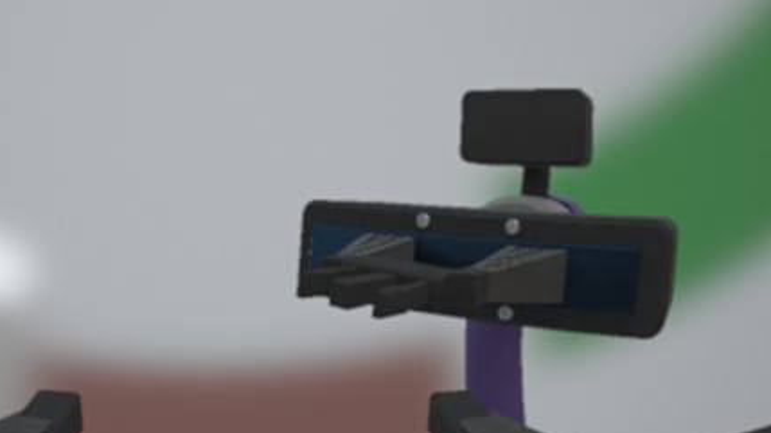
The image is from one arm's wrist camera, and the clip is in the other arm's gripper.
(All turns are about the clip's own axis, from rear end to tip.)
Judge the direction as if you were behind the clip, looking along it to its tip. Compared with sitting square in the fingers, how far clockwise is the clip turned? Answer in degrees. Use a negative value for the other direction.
-4.5
